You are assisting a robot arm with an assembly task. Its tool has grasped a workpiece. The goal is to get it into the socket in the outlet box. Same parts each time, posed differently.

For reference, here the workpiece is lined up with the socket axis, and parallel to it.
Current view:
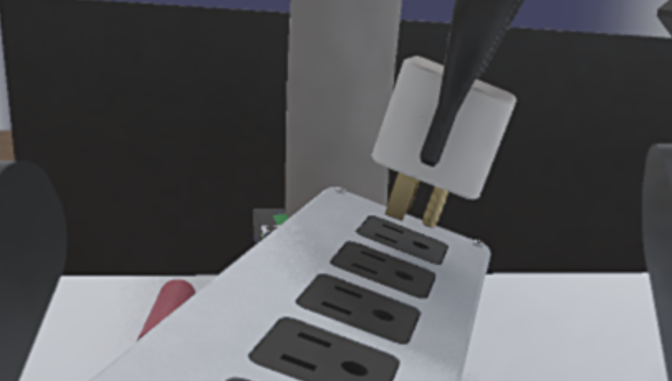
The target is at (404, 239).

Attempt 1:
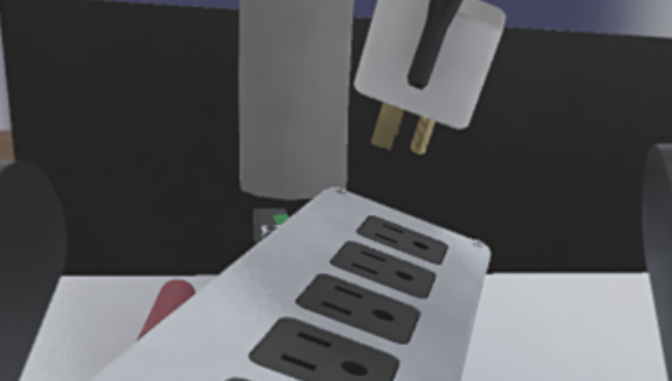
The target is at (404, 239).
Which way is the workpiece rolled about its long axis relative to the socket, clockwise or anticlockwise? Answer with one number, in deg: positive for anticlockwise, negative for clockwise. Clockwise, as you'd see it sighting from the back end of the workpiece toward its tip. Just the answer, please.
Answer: +4.2

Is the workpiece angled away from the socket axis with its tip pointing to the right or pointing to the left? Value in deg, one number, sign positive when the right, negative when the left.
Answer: +1.0

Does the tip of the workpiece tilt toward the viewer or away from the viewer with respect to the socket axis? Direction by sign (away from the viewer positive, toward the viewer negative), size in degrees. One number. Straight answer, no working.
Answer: +11.9

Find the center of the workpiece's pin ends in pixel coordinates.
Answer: (399, 144)

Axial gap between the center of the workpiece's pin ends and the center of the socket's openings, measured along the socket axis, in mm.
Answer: 29.7 mm

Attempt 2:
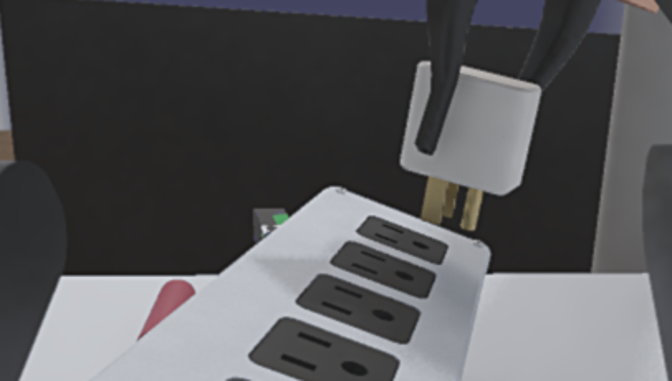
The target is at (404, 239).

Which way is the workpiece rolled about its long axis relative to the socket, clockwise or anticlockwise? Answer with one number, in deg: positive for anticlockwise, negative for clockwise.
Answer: -11.8

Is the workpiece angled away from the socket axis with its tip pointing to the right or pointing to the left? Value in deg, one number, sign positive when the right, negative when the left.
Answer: +8.8

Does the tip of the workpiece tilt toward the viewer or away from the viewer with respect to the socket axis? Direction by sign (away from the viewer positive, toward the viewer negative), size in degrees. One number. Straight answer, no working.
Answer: -0.2

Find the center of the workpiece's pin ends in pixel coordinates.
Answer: (451, 223)

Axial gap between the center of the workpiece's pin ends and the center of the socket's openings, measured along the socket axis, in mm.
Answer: 11.3 mm

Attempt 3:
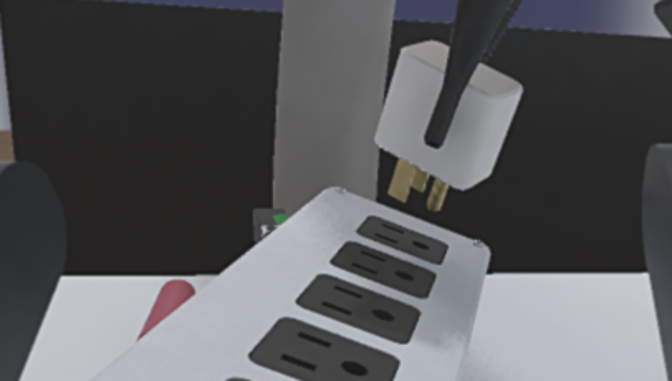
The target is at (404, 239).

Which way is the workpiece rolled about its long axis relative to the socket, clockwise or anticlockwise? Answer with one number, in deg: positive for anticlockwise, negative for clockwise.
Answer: -17.0

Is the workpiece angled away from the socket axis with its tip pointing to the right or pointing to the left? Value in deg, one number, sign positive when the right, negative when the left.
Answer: +0.9

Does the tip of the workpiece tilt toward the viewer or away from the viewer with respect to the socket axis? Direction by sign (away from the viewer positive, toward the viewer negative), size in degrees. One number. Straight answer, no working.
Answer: +12.0

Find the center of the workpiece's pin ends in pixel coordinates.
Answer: (418, 199)

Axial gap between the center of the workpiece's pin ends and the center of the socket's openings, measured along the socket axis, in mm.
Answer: 11.7 mm

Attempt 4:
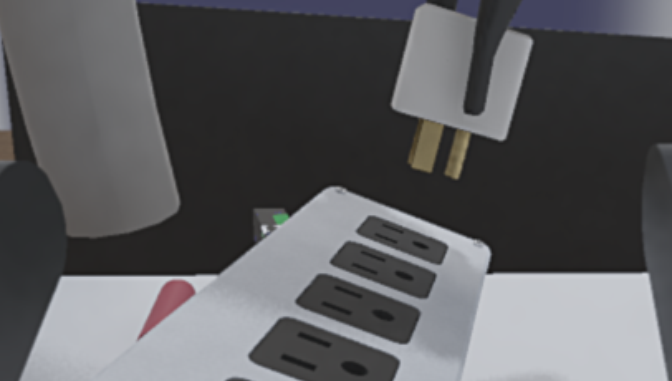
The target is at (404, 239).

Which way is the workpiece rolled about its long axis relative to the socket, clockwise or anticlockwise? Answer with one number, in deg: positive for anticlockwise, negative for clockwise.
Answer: +12.4

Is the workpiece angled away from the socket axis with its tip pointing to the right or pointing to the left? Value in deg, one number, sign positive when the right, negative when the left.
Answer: +5.1

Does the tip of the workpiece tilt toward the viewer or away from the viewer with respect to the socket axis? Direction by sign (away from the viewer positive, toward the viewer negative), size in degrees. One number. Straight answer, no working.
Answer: -8.1

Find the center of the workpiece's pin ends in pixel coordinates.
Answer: (434, 172)

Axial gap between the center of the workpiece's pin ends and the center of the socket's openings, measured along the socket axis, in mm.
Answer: 24.8 mm

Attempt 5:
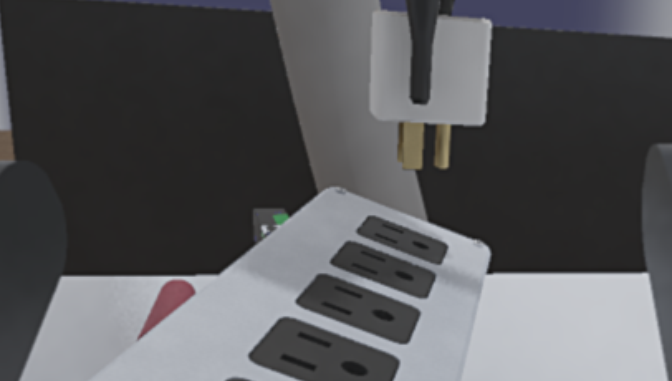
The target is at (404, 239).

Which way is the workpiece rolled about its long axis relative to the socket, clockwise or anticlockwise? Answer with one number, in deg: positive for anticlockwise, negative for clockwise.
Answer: +16.7

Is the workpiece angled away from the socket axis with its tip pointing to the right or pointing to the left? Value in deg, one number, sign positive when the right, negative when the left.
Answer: +16.9

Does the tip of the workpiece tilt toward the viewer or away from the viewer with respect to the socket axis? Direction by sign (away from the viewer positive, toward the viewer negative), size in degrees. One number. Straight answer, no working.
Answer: -1.6

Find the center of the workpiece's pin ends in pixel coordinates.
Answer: (424, 166)

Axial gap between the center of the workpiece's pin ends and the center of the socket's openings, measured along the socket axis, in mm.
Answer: 23.1 mm
